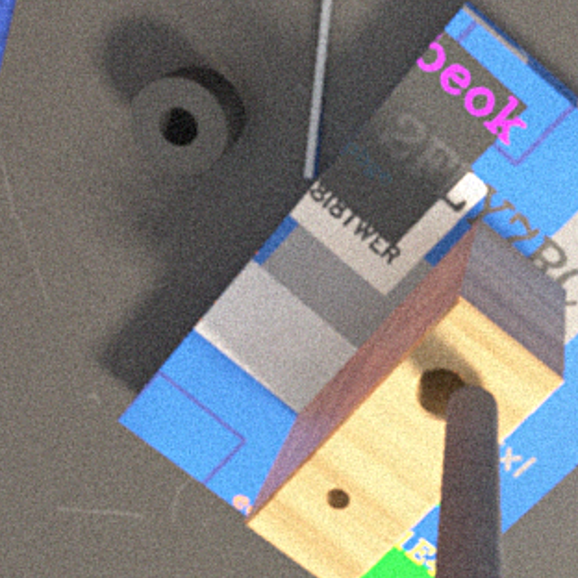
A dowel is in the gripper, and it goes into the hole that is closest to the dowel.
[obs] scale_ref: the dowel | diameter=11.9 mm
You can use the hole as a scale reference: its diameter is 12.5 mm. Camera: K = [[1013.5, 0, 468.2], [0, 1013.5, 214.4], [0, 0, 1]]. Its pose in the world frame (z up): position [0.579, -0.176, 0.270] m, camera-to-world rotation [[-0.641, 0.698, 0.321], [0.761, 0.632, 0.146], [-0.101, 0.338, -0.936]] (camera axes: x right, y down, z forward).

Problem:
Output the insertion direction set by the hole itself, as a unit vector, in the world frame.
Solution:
[0.00, 0.00, -1.00]
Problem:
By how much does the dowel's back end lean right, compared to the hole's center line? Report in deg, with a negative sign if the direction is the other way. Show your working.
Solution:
Tip at (472, 409)
50 mm back along its center line: (469, 545)
If it were straight, that would be at (445, 553)
The difference has a component of 21.5 px right
At about 5.59 px/mm, that's 21.5 / 5.59 = 3.8 mm
Its back end leans asin(3.8 / 50) = 4° that way, so its tip points left
Answer: 4
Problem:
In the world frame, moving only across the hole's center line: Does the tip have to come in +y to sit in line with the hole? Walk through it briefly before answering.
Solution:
Move right ≈ -7.7 mm, along [-0.49, 0.87, 0.00]
Move away from the camera ≈ 0.8 mm, along [0.87, 0.49, 0.00]
y: -7.7 × 0.87 + 0.8 × 0.49 = -6.3 mm
Answer: no
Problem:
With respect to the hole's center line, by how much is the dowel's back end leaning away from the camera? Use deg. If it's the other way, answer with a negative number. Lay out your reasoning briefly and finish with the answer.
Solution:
If it were straight, the dowel would be seen about 31° from end-on
It's seen about 29° from end-on
Its back end leans 31 - 29 = 2° towards the camera, so its tip points away from the camera
Answer: -2
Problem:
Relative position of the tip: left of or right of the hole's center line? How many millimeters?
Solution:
right, 7.7 mm
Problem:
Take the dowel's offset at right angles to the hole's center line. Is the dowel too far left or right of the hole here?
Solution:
right
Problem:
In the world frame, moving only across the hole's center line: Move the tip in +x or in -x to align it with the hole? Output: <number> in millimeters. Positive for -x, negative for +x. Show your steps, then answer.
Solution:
Move right ≈ -7.7 mm, along [-0.49, 0.87, 0.00]
Move away from the camera ≈ 0.8 mm, along [0.87, 0.49, 0.00]
x: -7.7 × -0.49 + 0.8 × 0.87 = 4.5 mm
Answer: -4.5
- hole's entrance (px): (441, 394)
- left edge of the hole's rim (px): (414, 388)
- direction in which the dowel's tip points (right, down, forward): [0.01, -0.30, 0.95]
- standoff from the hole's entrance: 4.5 mm
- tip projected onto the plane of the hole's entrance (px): (474, 399)
